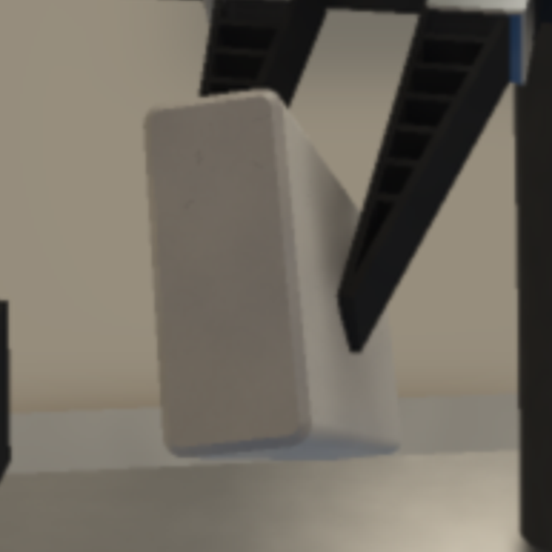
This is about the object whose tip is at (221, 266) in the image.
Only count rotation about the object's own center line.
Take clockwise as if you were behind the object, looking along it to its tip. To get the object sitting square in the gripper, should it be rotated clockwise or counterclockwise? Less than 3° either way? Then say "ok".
counterclockwise
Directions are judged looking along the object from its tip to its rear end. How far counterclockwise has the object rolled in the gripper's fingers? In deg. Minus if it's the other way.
14
